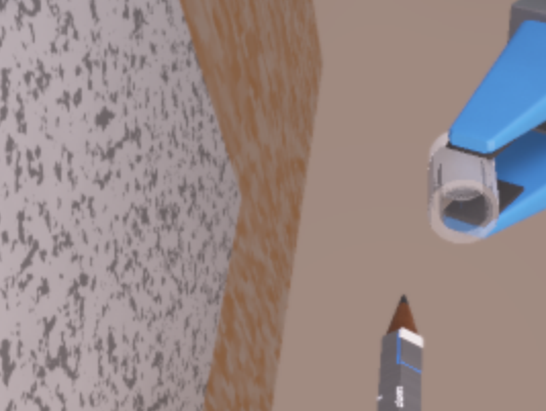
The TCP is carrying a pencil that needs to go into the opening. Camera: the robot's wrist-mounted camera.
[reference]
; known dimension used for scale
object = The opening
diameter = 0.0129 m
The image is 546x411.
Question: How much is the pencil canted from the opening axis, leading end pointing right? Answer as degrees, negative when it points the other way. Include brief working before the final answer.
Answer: Leading end at (403, 296)
30 mm back along its center line: (400, 368)
If it were straight, that would be at (401, 368)
The difference has a component of 0.2 px left
At about 4.37 px/mm, that's 0.2 / 4.37 = 0.0 mm
Its tail end leans asin(0.0 / 30) = 0° that way
Answer: 0
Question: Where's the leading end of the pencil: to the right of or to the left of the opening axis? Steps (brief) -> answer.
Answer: Leading end at (403, 296), opening at (463, 212)
Gap along the axis ≈ 18.7 mm
Pushed straight in, it lands at (405, 258)
Its miss has a component of 58.3 px left
Scale that way ≈ 3.82 px/mm
Offset = 58.3 / 3.82 = 15.3 mm
Answer: left
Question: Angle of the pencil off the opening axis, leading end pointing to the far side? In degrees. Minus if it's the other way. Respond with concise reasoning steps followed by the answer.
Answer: If it were straight, the pencil would be seen about 33° from end-on
It's seen about 33° from end-on
Its tail end leans 33 - 33 = 0°
Answer: 0
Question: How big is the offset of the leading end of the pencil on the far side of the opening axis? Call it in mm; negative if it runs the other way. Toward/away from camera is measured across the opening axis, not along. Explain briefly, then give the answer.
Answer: Leading end at (403, 296), opening at (463, 212)
Gap along the axis ≈ 18.7 mm
Pushed straight in, it lands at (405, 258)
Its miss has a component of 45.1 px to the far side
Scale that way ≈ 3.36 px/mm
Offset = 45.1 / 3.36 = 13.4 mm
Answer: 13.4
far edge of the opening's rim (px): (463, 234)
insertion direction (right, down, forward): [0.03, -0.63, 0.78]
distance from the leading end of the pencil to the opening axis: 20.3 mm
